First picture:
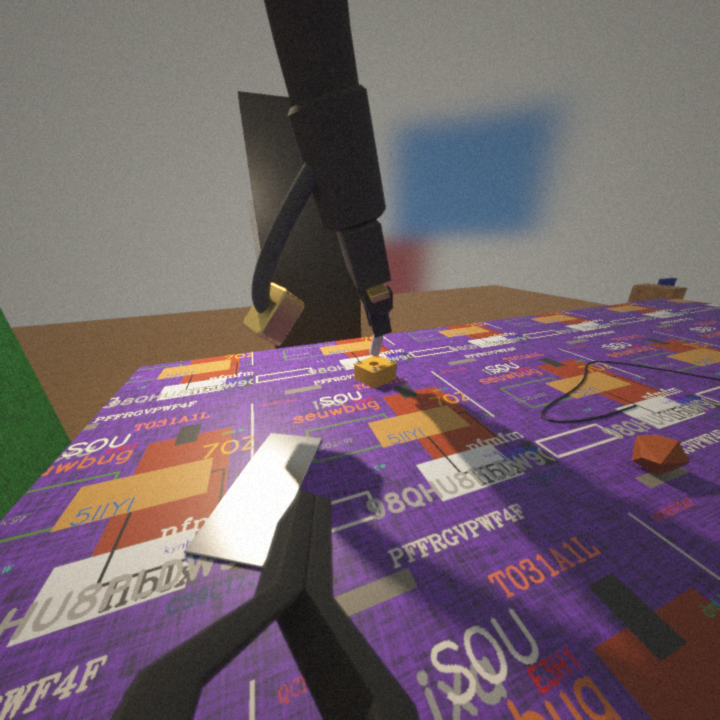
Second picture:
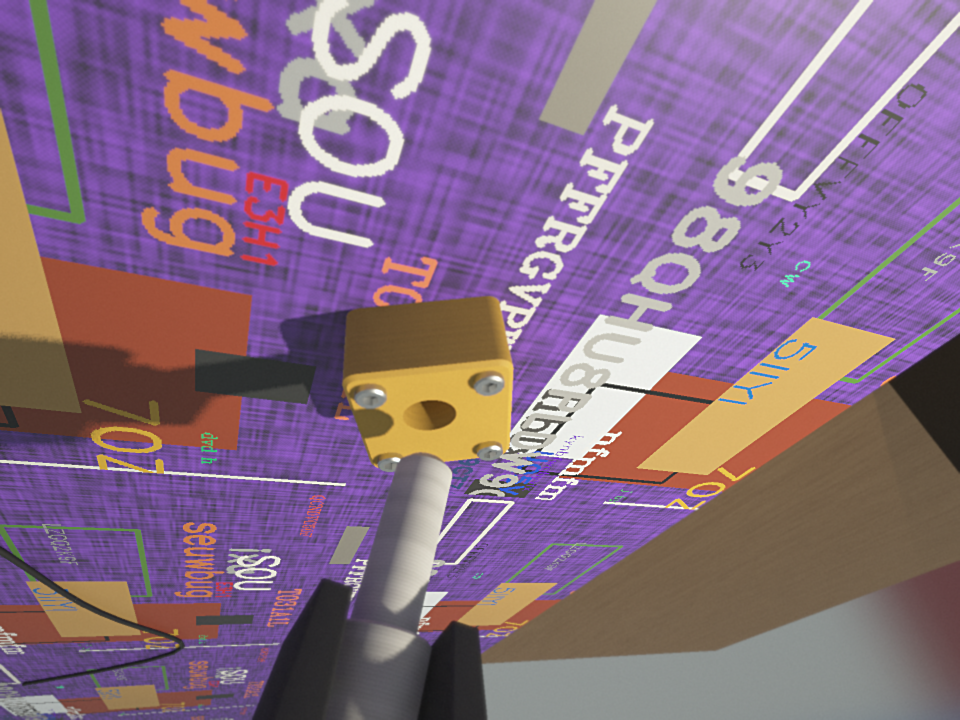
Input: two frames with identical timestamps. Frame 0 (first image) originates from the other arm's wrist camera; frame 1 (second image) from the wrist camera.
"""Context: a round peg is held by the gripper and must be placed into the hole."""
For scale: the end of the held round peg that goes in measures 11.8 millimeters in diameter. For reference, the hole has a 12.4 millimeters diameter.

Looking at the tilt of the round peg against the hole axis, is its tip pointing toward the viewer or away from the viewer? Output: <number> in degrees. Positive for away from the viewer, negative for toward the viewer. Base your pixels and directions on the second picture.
1
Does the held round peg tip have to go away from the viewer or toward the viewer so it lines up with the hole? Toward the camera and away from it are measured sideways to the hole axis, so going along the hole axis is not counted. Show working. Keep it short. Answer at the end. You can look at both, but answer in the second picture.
The second picture: tip at (426, 462), hole at (429, 415)
The first picture: tip at (374, 354), hole at (373, 363)
Let g be the gap along the axis, d the offset away from the second picture's camera, and s the offset to the right in the second picture
s ≈ -1.3 mm
In the second picture it looks 9.8 mm out along the axis: 0.83 g + 0.56 d = 9.8
In the first picture it looks 0.2 mm across the axis (right is positive): 0.75 d - 0.66 s = 0.2
Solving: g = 12.4 mm, d = -0.9 mm
=> away
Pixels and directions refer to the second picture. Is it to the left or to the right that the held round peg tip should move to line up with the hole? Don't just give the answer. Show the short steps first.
Tip at (426, 462), hole at (429, 415)
Gap along the axis ≈ 12.4 mm
Pushed straight in, it lands at (423, 414)
Its miss has a component of 5.9 px to the left
Scale that way ≈ 4.4 px/mm
Offset = 5.9 / 4.4 = 1.3 mm
=> right
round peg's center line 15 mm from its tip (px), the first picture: (376, 343)
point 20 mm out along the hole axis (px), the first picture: (373, 347)
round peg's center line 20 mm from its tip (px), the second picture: (402, 554)
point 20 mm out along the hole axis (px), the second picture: (435, 496)
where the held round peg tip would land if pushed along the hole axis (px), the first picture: (374, 364)
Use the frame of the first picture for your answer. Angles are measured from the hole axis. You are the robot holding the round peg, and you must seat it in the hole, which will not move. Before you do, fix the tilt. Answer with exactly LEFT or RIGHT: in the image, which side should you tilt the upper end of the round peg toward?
LEFT
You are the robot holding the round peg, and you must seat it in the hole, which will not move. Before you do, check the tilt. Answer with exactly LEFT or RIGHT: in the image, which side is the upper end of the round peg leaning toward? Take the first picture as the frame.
RIGHT
